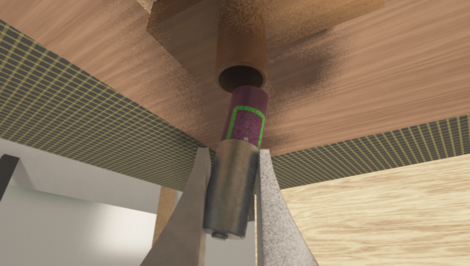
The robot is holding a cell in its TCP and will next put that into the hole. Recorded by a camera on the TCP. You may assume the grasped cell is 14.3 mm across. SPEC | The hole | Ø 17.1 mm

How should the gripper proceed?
Tilt the cell's back end 11 degrees right, pivoting on its tip. Move the cell 4 mm left and 3 mm closer to the camera. Then push it straight in.
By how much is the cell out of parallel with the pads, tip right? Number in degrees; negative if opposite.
11
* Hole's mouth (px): x=240, y=81
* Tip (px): x=250, y=97
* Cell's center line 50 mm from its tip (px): x=220, y=234
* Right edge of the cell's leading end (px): x=269, y=99
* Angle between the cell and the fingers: 11 degrees
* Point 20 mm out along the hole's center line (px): x=240, y=126
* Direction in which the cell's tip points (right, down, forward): [0.20, -0.85, 0.48]
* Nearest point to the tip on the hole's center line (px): x=240, y=92
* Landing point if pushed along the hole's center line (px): x=250, y=86
